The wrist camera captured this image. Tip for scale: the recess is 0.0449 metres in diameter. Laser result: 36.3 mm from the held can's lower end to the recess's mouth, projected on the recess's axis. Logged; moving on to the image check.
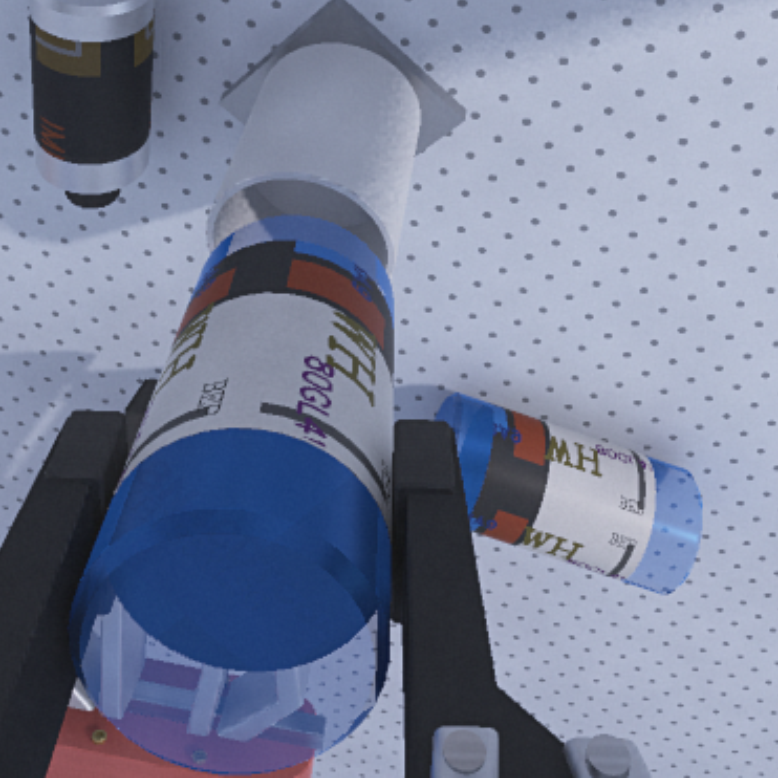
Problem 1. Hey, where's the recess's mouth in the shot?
[299, 248]
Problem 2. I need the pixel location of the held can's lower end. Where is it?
[295, 302]
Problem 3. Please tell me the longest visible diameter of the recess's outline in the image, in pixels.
177
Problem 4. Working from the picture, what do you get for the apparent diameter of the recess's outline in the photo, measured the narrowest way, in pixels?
129
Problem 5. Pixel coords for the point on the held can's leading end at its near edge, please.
[317, 222]
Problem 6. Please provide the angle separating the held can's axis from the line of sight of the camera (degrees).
30
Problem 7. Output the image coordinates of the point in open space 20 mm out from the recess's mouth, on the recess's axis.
[282, 307]
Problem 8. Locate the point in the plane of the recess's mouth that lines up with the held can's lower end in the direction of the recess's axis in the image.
[326, 191]
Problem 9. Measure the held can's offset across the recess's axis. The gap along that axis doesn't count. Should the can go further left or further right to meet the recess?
left
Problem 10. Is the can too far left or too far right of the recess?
right
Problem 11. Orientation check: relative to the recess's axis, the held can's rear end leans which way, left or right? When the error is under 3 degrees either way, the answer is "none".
none
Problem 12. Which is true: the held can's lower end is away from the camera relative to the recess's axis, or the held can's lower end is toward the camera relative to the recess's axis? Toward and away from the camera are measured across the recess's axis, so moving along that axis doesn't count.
toward
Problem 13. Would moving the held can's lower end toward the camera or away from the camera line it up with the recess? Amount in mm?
20.9 mm away
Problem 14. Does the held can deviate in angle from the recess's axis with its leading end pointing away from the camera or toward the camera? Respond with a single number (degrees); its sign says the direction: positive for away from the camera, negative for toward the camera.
18
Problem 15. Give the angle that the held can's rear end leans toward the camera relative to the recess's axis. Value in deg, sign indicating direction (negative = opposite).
18
